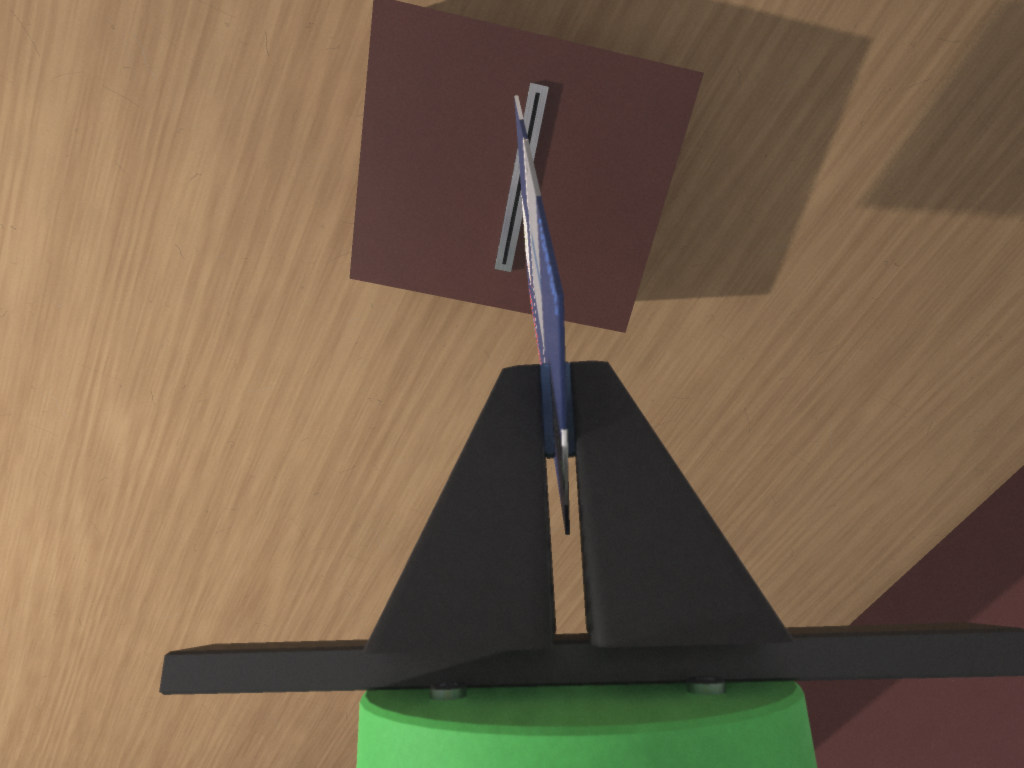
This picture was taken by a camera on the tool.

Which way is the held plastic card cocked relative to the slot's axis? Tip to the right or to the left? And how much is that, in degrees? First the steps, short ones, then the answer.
Tip at [523, 203]
50 mm back along its center line: [542, 309]
If it were straight, that would be at [526, 239]
The difference has a component of 17.1 px to the right
At about 5.07 px/mm, that's 17.1 / 5.07 = 3.4 mm
Its rear end leans asin(3.4 / 50) = 4° that way, so its tip points to the left
Answer: left, 4°

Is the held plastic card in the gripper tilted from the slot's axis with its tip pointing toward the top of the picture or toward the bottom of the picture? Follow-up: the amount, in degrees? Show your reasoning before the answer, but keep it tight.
Tip at [523, 203]
50 mm back along its center line: [542, 309]
If it were straight, that would be at [526, 239]
The difference has a component of 72.8 px toward the bottom of the picture
At about 5.0 px/mm, that's 72.8 / 5.0 = 14.6 mm
Its rear end leans asin(14.6 / 50) = 17° that way, so its tip points toward the top of the picture
Answer: up, 17°

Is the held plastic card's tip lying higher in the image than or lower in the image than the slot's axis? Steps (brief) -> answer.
Tip at [523, 203], slot at [520, 183]
Gap along the axis ≈ 38.9 mm
Pushed straight in, it lands at [522, 186]
Its miss has a component of 3.3 px toward the bottom of the picture
Scale that way ≈ 3.2 px/mm
Offset = 3.3 / 3.2 = 1.0 mm
Answer: lower

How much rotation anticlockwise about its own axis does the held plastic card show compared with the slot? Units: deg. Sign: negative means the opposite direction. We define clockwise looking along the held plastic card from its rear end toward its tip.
17

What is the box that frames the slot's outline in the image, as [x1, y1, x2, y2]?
[502, 95, 539, 262]

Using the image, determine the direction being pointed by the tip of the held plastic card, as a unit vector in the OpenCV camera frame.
[-0.06, -0.67, 0.74]

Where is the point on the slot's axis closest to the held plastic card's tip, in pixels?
[520, 199]
